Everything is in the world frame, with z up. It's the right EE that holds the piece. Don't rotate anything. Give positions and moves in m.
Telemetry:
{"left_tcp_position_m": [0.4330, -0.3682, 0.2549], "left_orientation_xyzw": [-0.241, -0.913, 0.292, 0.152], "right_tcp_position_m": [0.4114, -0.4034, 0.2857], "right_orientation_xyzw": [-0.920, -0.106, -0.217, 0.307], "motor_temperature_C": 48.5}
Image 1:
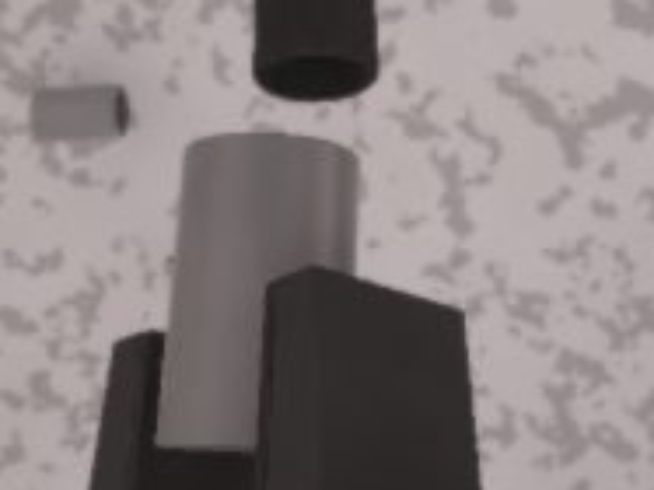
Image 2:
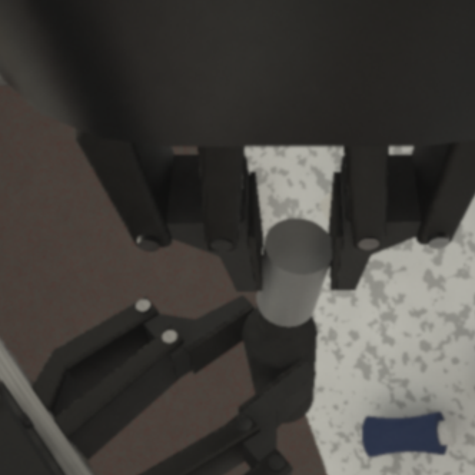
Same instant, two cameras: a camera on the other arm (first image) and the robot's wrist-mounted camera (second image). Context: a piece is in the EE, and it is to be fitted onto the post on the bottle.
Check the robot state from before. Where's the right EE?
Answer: [0.4114, -0.4034, 0.2857]
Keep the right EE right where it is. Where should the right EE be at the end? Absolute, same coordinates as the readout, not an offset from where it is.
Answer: [0.4114, -0.4034, 0.2857]
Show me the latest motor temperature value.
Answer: 48.5 C
